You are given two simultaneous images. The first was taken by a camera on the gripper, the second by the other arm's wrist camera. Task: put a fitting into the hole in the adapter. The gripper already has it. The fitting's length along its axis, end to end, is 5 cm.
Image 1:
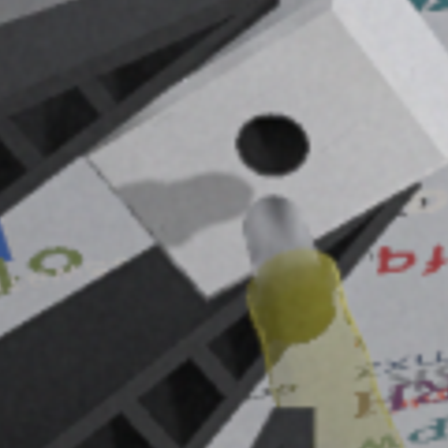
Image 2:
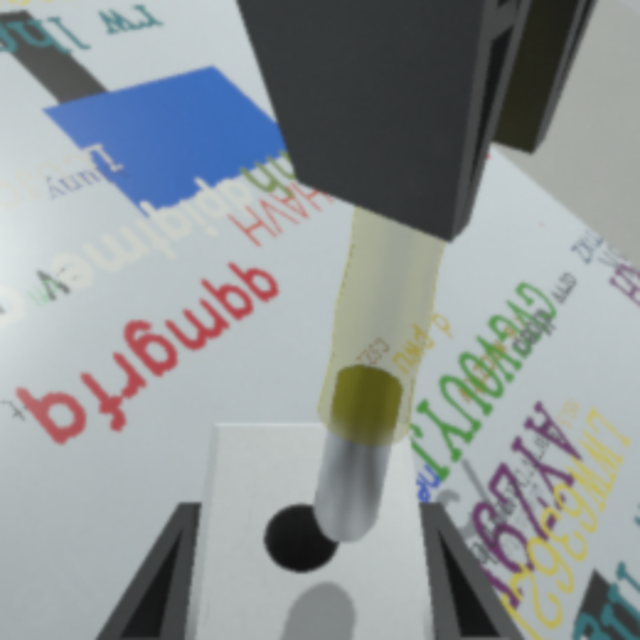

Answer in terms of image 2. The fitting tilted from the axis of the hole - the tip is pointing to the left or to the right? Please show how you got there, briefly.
Tip at (342, 525)
20 mm back along its center line: (386, 298)
If it were straight, that would be at (347, 336)
The difference has a component of 41.9 px to the right
At about 13.71 px/mm, that's 41.9 / 13.71 = 3.1 mm
Its back end leans asin(3.1 / 20) = 9° that way, so its tip points to the left
Final answer: left

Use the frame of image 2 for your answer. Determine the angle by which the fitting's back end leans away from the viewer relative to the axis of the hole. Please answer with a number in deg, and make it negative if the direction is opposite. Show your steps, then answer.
Tip at (342, 525)
20 mm back along its center line: (386, 298)
If it were straight, that would be at (347, 336)
The difference has a component of 48.1 px away from the viewer
At about 9.42 px/mm, that's 48.1 / 9.42 = 5.1 mm
Its back end leans asin(5.1 / 20) = 15° that way, so its tip points toward the viewer
Final answer: 15

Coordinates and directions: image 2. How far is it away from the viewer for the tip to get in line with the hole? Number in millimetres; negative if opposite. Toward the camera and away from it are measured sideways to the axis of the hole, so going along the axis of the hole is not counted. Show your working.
Image 2: tip at (342, 525), hole at (301, 537)
Image 1: tip at (270, 215), hole at (272, 145)
Let g be the gap along the axis, d the offset away from image 2's camera, and s the offset to the right in image 2
s ≈ 3.4 mm
In image 2 it looks 0.8 mm out along the axis: 0.58 g + 0.81 d - 0.03 s = 0.8
In image 1 it looks 5.6 mm out along the axis: 0.56 g - 0.58 d + 0.6 s = 5.6
Solving: g = 4.3 mm, d = -2.0 mm
Final answer: 2.0

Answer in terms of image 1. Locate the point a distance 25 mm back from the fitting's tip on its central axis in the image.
(340, 434)

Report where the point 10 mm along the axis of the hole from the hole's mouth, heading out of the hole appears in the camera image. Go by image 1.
(258, 217)

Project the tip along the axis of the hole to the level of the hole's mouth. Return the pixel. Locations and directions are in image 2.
(341, 560)

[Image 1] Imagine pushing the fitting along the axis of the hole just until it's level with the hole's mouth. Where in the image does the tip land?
(275, 184)
